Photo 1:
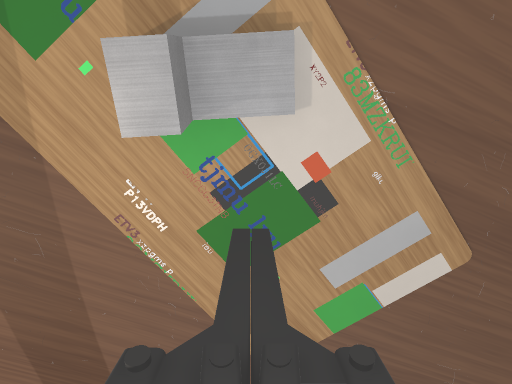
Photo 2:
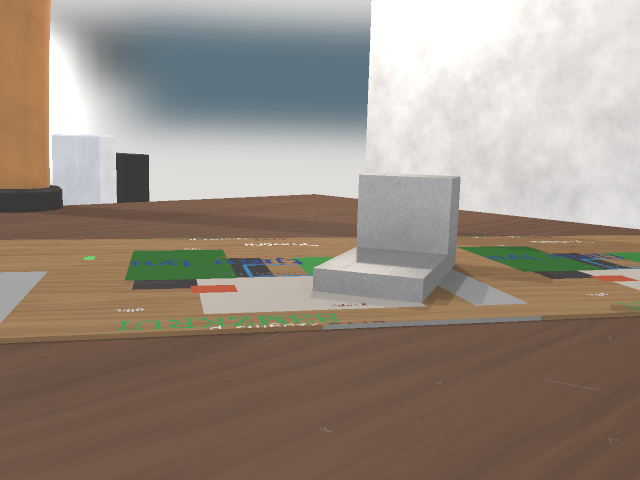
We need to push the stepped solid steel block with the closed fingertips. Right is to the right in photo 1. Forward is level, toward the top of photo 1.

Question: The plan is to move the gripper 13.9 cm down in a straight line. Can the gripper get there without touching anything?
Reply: Yes.
